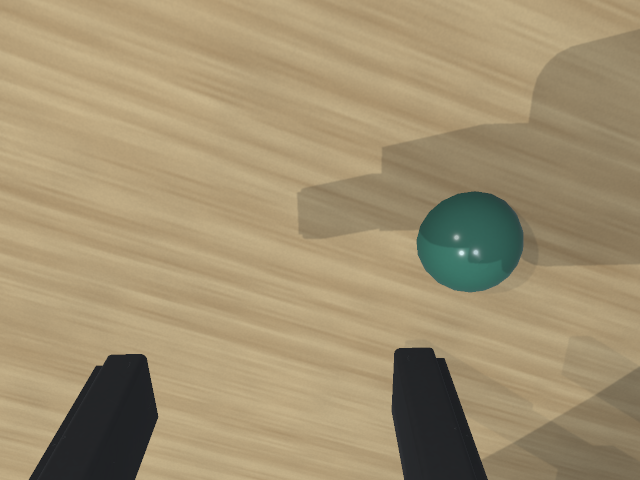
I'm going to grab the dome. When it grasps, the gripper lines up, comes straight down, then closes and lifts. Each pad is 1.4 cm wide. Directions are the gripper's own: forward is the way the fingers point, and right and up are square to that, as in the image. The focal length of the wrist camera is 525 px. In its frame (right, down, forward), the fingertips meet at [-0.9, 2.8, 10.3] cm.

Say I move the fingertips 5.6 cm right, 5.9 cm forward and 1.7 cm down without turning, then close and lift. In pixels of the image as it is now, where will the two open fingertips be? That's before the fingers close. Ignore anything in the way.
[393, 297] and [543, 294]

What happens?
It slips out as the fingers close.

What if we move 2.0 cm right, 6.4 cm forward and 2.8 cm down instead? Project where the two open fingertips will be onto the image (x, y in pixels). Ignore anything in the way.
[281, 320] and [423, 316]

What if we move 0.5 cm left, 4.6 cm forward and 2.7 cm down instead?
[193, 354] and [351, 350]

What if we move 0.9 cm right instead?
[196, 385] and [435, 380]
